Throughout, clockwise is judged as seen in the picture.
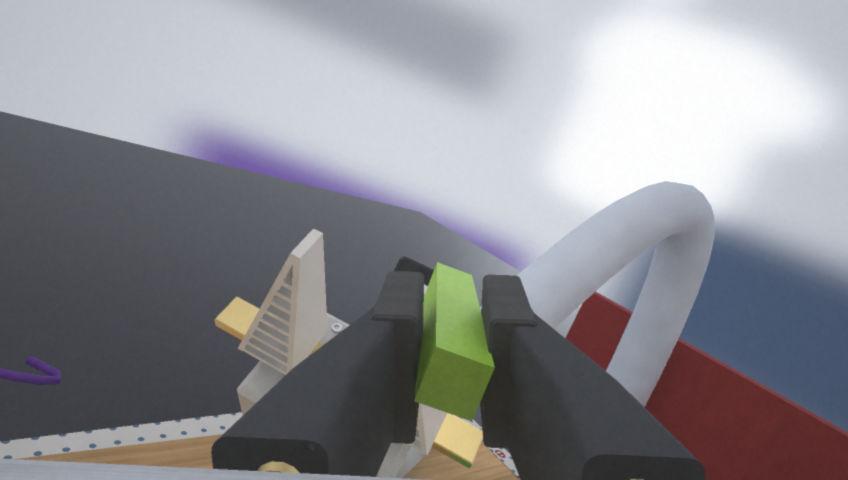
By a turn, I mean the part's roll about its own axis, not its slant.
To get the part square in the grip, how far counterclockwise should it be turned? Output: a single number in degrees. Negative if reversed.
+19
